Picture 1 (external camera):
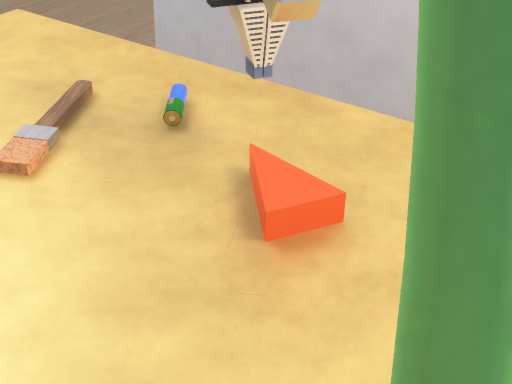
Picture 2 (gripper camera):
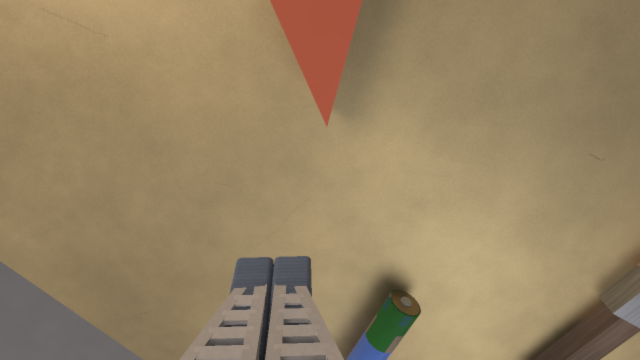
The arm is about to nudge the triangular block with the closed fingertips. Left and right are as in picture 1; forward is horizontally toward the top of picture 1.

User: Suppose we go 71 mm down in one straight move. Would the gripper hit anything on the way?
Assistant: No
